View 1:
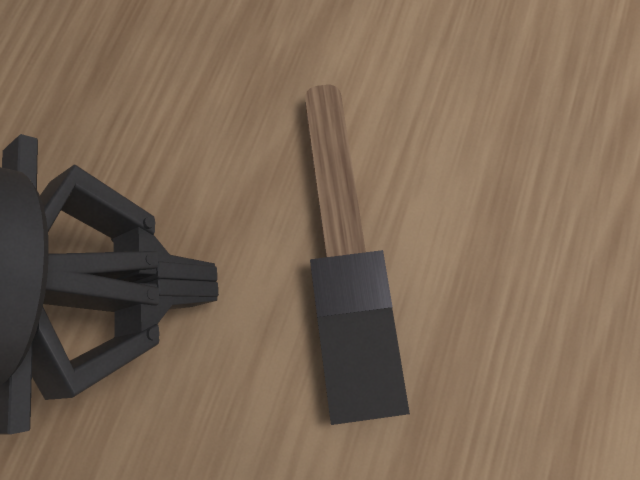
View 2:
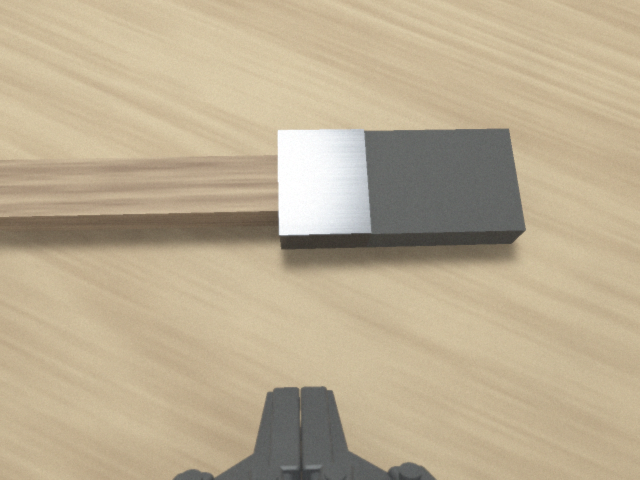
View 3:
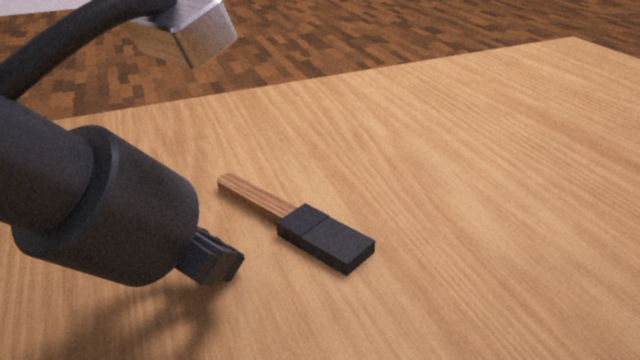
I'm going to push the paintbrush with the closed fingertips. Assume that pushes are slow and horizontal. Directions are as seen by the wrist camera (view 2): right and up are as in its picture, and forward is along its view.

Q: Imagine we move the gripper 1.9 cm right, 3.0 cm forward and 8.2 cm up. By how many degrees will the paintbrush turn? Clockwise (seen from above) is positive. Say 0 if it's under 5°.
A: -27
